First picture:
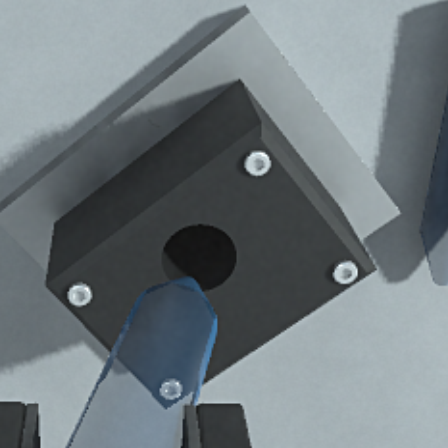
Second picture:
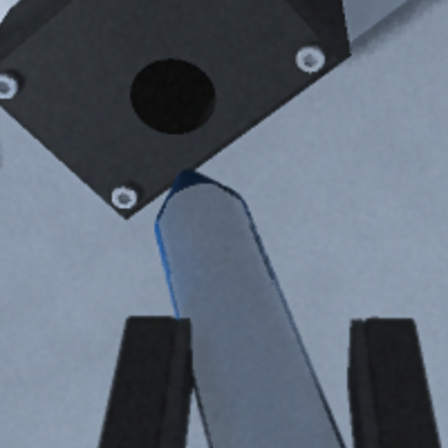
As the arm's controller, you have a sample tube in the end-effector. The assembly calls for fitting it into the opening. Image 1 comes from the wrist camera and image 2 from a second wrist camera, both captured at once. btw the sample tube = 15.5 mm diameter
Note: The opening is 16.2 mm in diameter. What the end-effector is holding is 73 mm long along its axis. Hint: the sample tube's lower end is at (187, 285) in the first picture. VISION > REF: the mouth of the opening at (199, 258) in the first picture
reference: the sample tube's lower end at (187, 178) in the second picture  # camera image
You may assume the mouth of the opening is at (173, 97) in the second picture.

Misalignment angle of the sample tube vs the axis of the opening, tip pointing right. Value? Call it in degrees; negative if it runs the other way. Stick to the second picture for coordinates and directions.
-14

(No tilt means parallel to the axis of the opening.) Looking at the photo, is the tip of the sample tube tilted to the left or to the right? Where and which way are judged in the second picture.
To the left.

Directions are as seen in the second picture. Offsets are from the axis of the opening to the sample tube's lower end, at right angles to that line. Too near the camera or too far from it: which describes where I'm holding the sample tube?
Too far from it.
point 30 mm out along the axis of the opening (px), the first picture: (213, 333)
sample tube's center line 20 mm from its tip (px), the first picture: (167, 340)
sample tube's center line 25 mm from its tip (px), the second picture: (216, 266)
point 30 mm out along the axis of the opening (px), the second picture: (155, 183)
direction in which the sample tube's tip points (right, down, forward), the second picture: [-0.24, -0.49, 0.84]
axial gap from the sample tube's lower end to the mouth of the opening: 20.8 mm
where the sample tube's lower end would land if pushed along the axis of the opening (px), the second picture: (196, 120)
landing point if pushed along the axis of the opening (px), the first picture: (180, 238)

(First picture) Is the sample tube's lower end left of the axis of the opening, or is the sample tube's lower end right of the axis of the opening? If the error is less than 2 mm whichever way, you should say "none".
left

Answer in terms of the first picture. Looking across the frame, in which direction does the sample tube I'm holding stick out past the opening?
To the left.
